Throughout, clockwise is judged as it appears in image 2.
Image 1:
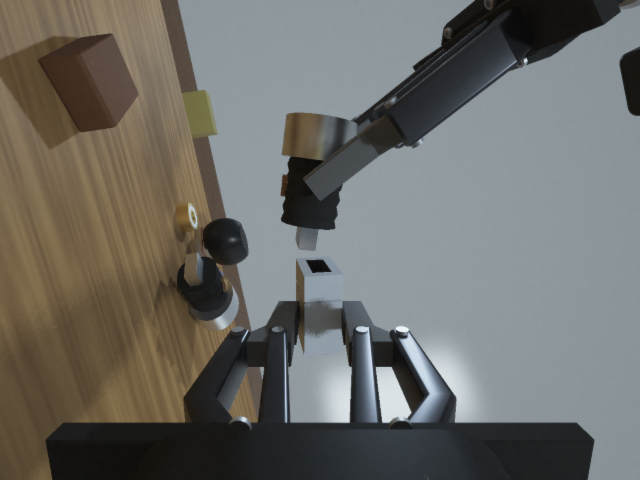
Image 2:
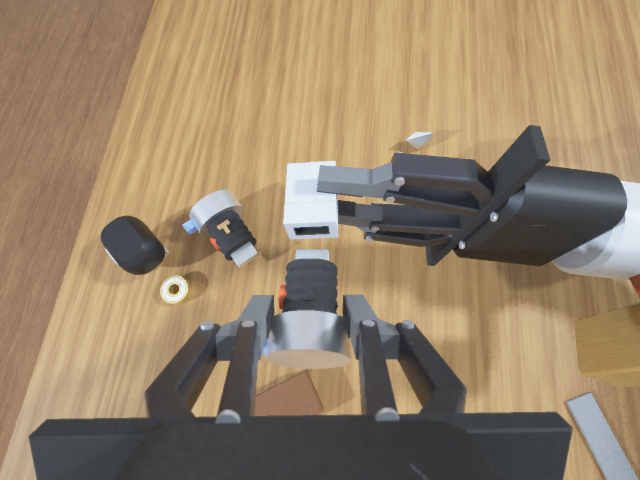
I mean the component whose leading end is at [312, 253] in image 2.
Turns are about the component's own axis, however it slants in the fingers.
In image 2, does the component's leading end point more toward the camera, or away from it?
Away
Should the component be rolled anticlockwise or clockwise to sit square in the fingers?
Clockwise
